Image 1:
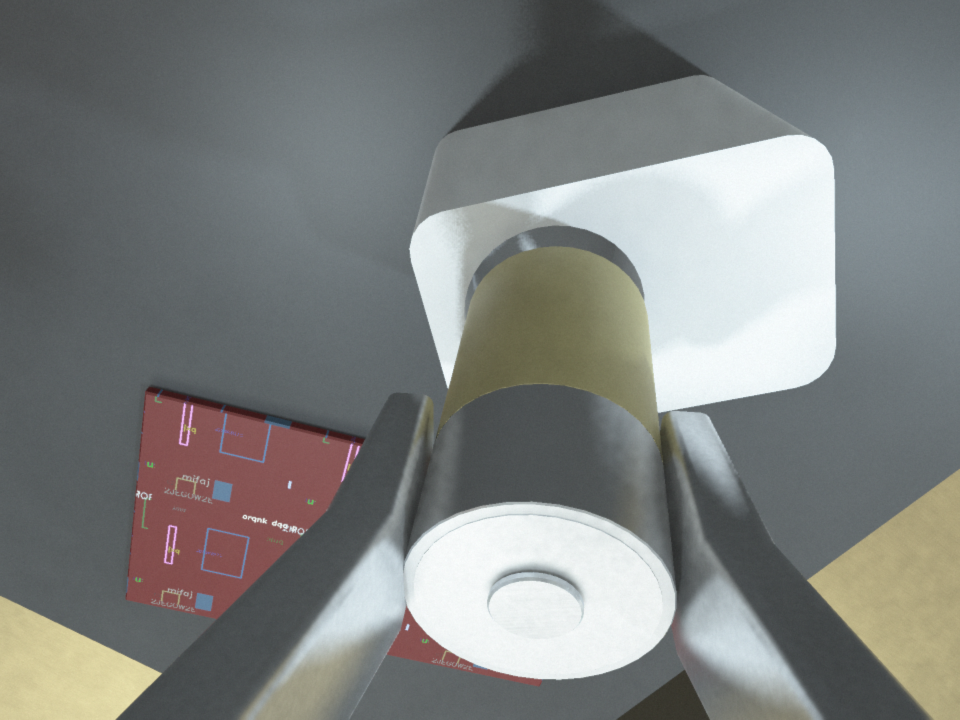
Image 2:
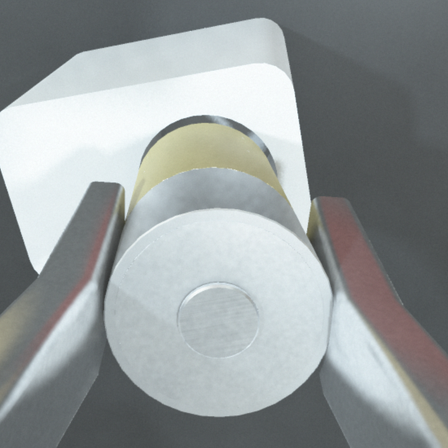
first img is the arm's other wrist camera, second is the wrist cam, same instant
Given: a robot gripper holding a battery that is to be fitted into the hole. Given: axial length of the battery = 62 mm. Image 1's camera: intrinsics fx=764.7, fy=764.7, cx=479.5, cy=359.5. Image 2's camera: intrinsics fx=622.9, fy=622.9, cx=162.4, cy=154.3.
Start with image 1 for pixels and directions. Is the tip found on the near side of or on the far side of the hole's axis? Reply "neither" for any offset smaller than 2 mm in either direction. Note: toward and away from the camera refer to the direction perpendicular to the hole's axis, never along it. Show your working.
Image 1: tip at (556, 326), hole at (554, 312)
Image 2: tip at (205, 190), hole at (207, 181)
Let g be the gap along the axis, d the offset away from image 1's camera, and s the offset to the right in image 1
s ≈ 0.0 mm
In image 1 it looks 2.6 mm out along the axis: 0.43 g + 0.9 d = 2.6
In image 2 it looks 2.3 mm out along the axis: 0.4 g - 0.86 d + 0.31 s = 2.3
Solving: g = 5.9 mm, d = 0.1 mm
So: neither
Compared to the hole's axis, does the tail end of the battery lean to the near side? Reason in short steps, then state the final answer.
Tip at (556, 326)
50 mm back along its center line: (540, 532)
If it were straight, that would be at (586, 499)
The difference has a component of 29.5 px to the far side
At about 6.05 px/mm, that's 29.5 / 6.05 = 4.9 mm
Its tail end leans asin(4.9 / 50) = 6° that way, so its tip points to the near side
So: No
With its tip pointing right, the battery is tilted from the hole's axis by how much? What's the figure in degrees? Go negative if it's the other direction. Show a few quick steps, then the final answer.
Tip at (556, 326)
50 mm back along its center line: (540, 532)
If it were straight, that would be at (586, 499)
The difference has a component of 51.3 px left
At about 7.77 px/mm, that's 51.3 / 7.77 = 6.6 mm
Its tail end leans asin(6.6 / 50) = 8° that way, so its tip points right
So: 8
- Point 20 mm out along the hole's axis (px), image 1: (563, 362)
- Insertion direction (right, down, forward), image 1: [0.01, -0.48, 0.88]
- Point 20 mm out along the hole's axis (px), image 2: (199, 217)
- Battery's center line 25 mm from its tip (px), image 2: (208, 228)
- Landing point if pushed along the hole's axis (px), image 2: (207, 181)
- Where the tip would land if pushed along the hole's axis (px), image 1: (554, 312)
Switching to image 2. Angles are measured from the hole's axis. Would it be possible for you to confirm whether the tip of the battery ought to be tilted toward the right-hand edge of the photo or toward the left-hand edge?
It ought to be tilted toward the right-hand edge.
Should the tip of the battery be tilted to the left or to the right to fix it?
The tip should be tilted to the right.
